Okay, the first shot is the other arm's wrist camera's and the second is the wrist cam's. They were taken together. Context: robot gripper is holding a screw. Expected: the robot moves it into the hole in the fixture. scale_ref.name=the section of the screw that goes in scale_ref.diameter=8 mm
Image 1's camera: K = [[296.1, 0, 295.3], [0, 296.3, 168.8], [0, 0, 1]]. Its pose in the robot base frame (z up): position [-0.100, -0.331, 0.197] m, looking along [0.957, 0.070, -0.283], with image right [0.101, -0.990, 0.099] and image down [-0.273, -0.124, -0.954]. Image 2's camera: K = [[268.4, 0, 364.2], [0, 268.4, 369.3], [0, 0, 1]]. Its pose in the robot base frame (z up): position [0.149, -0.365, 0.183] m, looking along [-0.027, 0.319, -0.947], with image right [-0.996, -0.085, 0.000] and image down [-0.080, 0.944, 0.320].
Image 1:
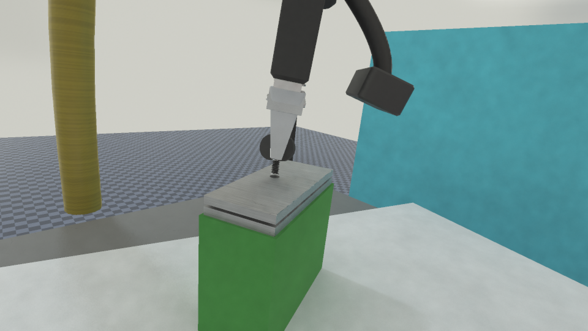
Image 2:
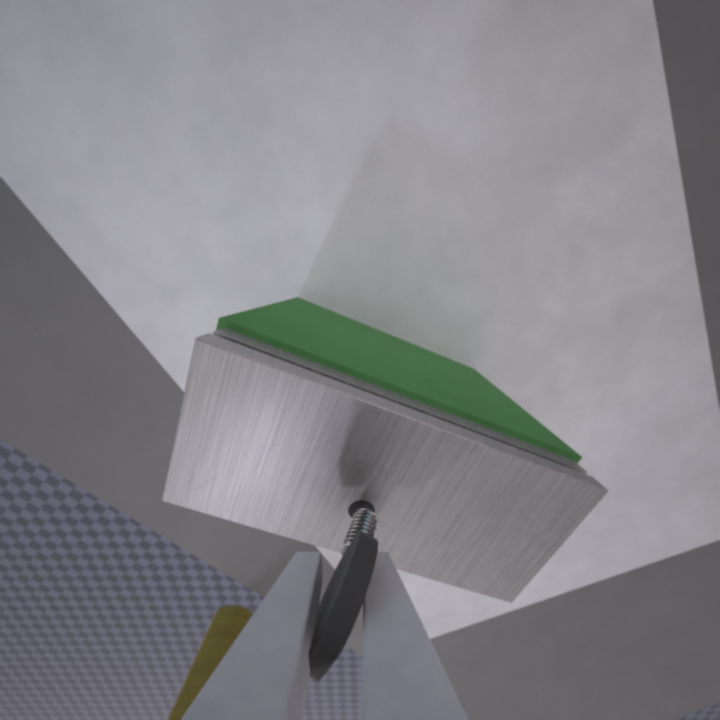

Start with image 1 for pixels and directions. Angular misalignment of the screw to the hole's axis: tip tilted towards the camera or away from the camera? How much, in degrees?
Towards, 16.2 degrees
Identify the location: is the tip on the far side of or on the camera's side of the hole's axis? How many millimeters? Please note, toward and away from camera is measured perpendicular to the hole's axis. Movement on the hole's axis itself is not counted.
Camera's side, 1.6 mm
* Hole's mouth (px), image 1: [274, 176]
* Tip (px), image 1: [274, 174]
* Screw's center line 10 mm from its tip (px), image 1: [275, 162]
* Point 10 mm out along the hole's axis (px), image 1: [275, 165]
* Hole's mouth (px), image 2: [361, 510]
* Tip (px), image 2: [366, 517]
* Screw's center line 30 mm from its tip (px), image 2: [326, 635]
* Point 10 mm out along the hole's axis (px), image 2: [361, 539]
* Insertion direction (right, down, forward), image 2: [0.00, -0.32, 0.95]
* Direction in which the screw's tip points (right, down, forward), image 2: [0.28, -0.31, 0.91]
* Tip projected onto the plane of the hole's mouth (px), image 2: [366, 510]
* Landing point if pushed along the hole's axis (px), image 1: [274, 177]
